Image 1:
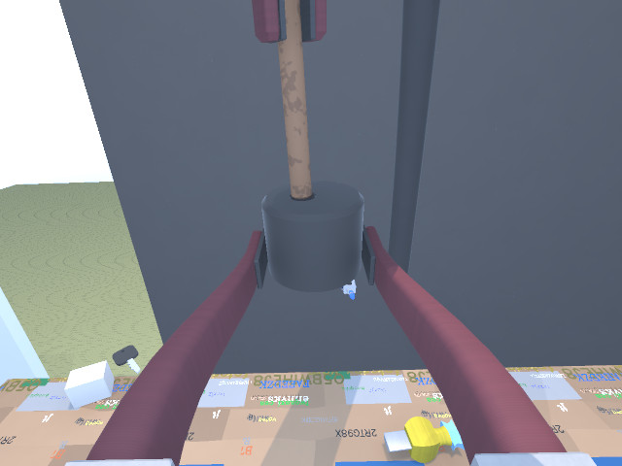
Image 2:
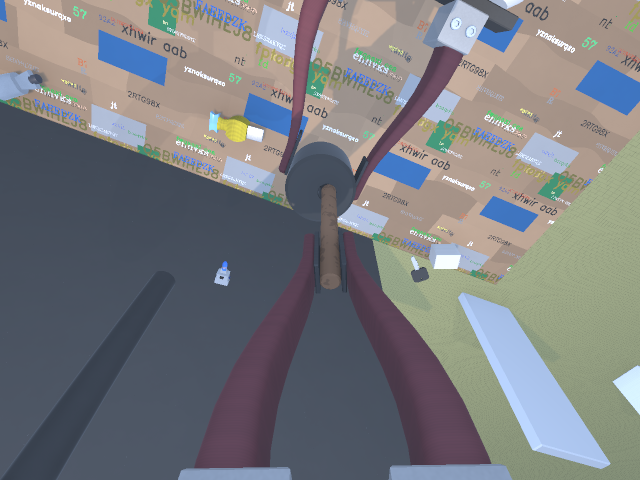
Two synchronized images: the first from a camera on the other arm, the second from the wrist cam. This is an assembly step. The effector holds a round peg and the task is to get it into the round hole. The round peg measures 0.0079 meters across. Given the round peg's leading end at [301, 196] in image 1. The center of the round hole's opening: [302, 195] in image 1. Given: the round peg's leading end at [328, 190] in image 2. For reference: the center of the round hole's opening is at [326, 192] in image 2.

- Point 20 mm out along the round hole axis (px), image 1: [300, 143]
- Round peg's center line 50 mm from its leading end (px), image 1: [290, 44]
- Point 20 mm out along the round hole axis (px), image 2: [327, 207]
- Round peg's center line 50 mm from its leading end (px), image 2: [329, 243]
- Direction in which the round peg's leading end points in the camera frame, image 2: [0.03, -0.58, 0.81]
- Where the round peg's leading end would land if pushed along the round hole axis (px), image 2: [328, 190]
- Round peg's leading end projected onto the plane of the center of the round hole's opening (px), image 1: [301, 197]
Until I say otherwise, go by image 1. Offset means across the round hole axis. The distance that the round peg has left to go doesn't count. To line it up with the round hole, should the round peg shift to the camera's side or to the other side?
the other side
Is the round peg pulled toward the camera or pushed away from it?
pulled
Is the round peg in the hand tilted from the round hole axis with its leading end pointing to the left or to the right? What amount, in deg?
Right, 1 deg
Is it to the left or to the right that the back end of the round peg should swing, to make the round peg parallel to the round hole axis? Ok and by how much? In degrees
Right, 1 deg
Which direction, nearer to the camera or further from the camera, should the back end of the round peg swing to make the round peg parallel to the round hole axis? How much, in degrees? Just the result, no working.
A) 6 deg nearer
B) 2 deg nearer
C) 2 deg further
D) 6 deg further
A
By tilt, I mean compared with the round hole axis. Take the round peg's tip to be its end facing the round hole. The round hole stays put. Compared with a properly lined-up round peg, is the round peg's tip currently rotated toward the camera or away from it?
The tip is rotated 6° toward the camera.
